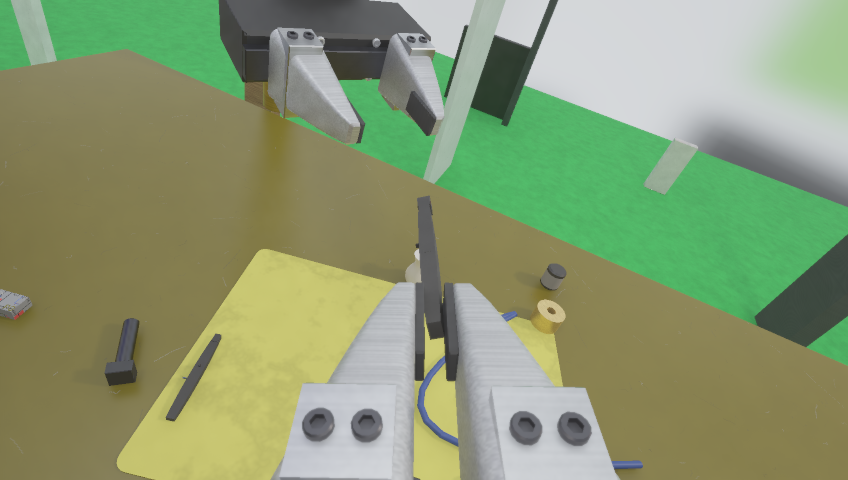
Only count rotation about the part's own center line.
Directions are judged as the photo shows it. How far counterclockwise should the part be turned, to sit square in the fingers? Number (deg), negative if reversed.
-13

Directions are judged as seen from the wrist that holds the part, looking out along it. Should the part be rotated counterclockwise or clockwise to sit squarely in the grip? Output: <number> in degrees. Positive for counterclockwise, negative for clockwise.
-13
